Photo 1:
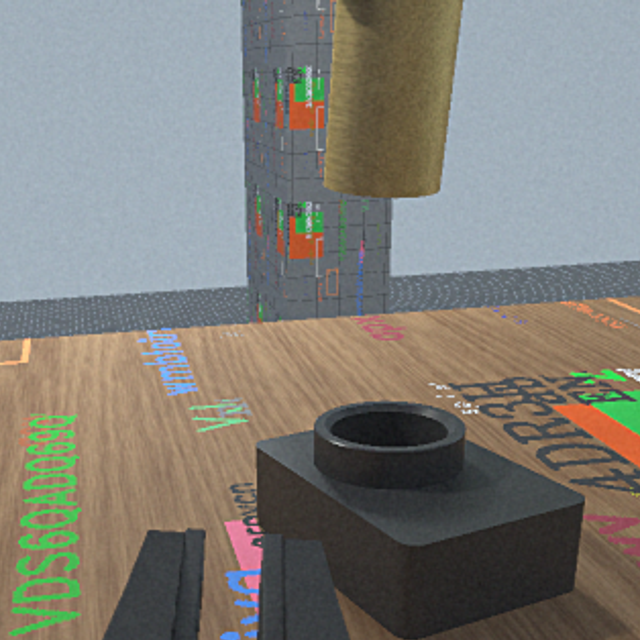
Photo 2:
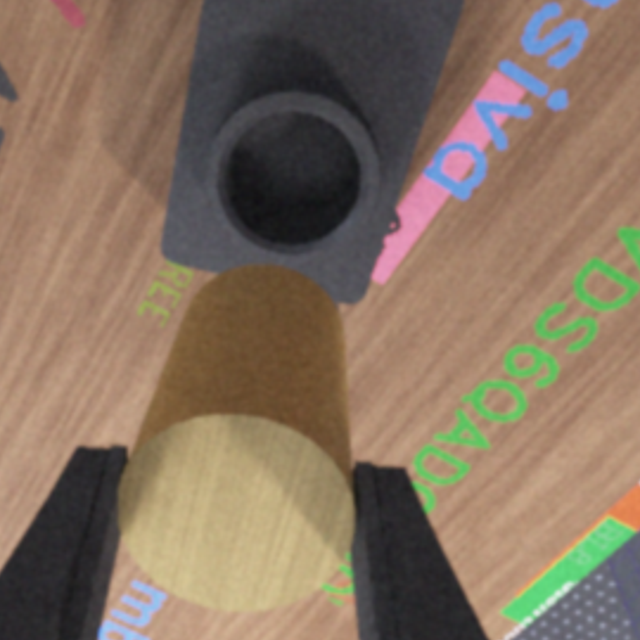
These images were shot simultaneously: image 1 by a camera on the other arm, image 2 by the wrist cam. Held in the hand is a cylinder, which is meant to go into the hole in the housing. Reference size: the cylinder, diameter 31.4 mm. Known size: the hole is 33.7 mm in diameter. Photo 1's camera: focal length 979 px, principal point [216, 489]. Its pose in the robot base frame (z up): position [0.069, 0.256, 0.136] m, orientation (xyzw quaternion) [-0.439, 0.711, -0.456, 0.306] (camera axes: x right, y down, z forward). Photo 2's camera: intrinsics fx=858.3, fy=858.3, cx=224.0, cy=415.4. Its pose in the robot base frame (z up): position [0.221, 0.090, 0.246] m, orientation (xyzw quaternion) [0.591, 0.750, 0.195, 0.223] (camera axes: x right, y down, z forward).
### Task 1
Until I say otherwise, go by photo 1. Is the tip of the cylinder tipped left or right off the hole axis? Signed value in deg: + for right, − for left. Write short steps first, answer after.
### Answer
Tip at [381, 186]
30 mm back along its center line: [392, 66]
If it were straight, that would be at [385, 66]
The difference has a component of 7.8 px right
At about 3.93 px/mm, that's 7.8 / 3.93 = 2.0 mm
Its back end leans asin(2.0 / 30) = 4° that way, so its tip points left
Final answer: -4
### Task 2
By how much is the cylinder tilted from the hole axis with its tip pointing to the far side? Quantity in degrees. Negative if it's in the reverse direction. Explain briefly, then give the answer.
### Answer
If it were straight, the cylinder would be seen about 84° from end-on
It's seen about 80° from end-on
Its back end leans 84 - 80 = 4° to the near side, so its tip points to the far side
Final answer: 4
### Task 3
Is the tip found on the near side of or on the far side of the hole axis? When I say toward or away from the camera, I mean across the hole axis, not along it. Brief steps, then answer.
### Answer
Photo 1: tip at [381, 186], hole at [389, 424]
Photo 2: tip at [261, 343], hole at [292, 183]
Let g be the gap along the axis, d the offset away from photo 1's camera, and s the offset to the right in photo 1
s ≈ -4.4 mm
In photo 1 it looks 64.4 mm out along the axis: 0.94 g + 0.34 d = 64.4
In photo 2 it looks -2.2 mm across the axis (right is positive): -0.67 d - 0.74 s = -2.2
Solving: g = 65.6 mm, d = 8.1 mm
Final answer: far side
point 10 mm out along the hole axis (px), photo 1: [390, 391]
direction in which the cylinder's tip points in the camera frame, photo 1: [-0.02, 0.88, 0.47]
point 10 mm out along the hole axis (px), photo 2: [290, 197]
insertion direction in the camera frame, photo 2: [0.10, -0.56, 0.82]
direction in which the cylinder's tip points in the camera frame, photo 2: [0.10, -0.48, 0.87]
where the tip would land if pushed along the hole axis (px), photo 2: [279, 217]
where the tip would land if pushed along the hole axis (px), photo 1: [374, 414]
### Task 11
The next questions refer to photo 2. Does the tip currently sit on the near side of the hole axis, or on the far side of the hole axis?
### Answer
far side
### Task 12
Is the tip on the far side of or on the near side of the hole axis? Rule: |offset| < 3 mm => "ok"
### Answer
far side
